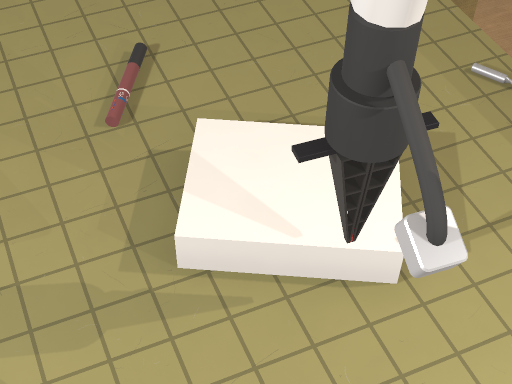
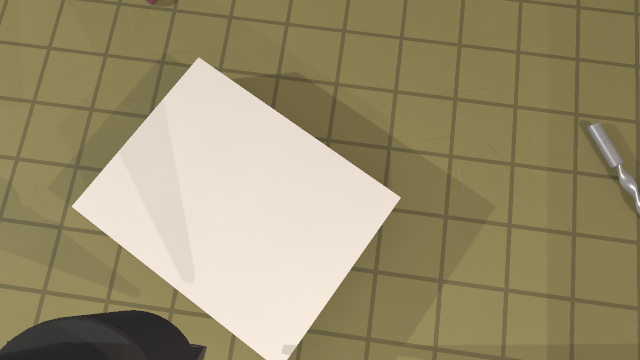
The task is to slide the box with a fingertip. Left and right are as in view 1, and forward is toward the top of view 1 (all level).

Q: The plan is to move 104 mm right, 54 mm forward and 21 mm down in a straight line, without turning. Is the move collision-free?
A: Yes
